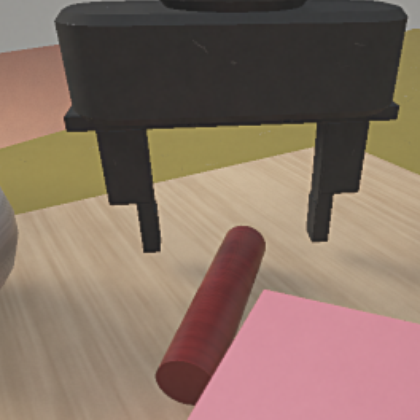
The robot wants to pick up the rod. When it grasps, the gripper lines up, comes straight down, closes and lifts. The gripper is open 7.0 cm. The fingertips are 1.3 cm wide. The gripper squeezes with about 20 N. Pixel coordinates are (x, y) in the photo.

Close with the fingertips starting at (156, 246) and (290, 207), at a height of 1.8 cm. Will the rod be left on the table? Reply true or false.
true
